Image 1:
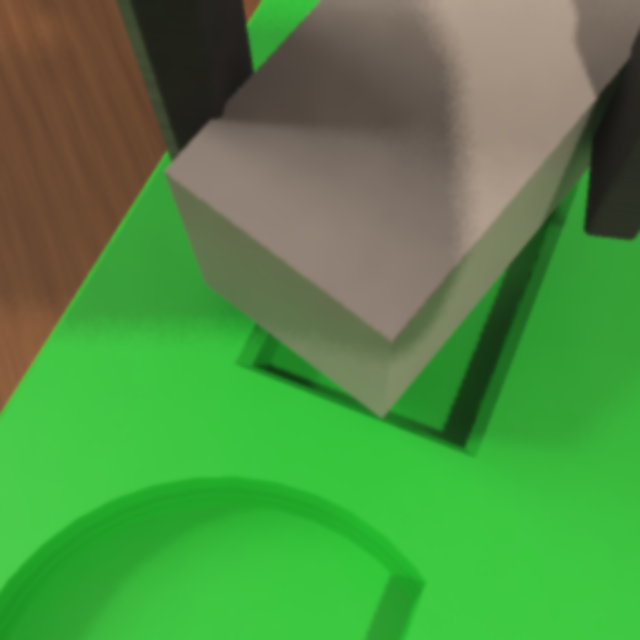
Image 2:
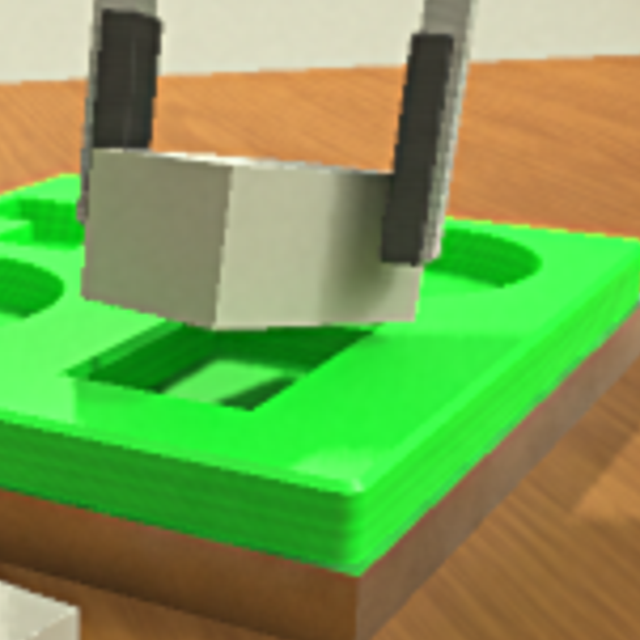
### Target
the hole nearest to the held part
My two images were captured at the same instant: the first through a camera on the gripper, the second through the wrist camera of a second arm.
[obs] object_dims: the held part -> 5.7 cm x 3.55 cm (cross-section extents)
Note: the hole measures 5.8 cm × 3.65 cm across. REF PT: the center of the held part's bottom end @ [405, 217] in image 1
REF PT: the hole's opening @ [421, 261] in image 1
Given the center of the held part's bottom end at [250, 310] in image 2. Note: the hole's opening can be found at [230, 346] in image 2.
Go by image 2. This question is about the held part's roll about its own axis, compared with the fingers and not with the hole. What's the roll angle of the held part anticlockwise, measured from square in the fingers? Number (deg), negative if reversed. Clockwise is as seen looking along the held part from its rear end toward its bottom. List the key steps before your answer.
Across its bottom, its midline runs from [185, 296] to [321, 325]
Square in the fingers, that would run from [161, 299] to [342, 322]
So it's rolled about 31° clockwise
Answer: -31
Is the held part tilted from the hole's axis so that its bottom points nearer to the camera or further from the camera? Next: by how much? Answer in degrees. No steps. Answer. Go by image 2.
9° nearer
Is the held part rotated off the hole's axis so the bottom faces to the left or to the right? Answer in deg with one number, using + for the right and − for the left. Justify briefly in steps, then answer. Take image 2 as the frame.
Bottom at [250, 310]
20 mm back along its center line: [263, 204]
If it were straight, that would be at [253, 206]
The difference has a component of 9.4 px to the right
At about 5.36 px/mm, that's 9.4 / 5.36 = 1.8 mm
Its rear end leans asin(1.8 / 20) = 5° that way, so its bottom points to the left
Answer: -5
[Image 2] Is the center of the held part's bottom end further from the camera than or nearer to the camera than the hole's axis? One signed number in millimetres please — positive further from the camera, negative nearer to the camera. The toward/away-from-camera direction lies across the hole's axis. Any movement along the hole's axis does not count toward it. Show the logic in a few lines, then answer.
Image 2: bottom at [250, 310], hole at [230, 346]
Image 1: bottom at [405, 217], hole at [421, 261]
Let g be the gap along the axis, d the offset away from image 2's camera, and s the offset to the right in image 2
s ≈ 3.6 mm
In image 2 it looks 6.9 mm out along the axis: 0.95 g + 0.3 d = 6.9
In image 1 it looks 5.8 mm out along the axis: 0.65 g - 0.72 d - 0.24 s = 5.8
Solving: g = 7.9 mm, d = -2.1 mm
Answer: -2.1
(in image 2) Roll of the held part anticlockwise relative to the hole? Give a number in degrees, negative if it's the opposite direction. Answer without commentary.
-17
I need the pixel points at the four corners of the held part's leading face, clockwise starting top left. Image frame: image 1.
[426, 32], [602, 152], [381, 418], [204, 283]
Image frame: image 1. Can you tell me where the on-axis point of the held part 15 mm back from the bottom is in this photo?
[413, 154]
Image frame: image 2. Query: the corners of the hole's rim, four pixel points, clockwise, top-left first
[72, 372], [217, 298], [375, 322], [246, 406]
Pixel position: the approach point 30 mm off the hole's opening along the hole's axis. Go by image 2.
[234, 192]
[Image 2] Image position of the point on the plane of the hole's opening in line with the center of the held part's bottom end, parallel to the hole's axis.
[249, 350]
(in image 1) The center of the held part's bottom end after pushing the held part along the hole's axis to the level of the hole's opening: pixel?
[398, 251]
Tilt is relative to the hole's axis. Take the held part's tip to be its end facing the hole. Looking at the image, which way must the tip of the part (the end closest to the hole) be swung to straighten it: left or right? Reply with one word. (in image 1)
left
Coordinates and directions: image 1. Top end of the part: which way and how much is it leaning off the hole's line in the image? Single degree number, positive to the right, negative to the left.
-2°
